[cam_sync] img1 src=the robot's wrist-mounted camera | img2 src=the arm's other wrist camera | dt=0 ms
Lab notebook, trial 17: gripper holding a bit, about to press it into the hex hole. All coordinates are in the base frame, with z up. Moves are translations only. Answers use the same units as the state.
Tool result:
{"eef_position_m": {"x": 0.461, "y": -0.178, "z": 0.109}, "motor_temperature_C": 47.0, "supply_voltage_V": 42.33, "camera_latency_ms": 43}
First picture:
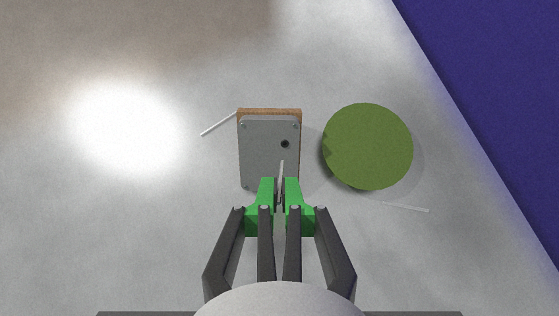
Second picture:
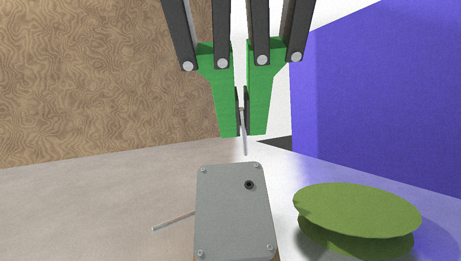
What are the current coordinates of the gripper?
{"x": 0.461, "y": -0.178, "z": 0.109}
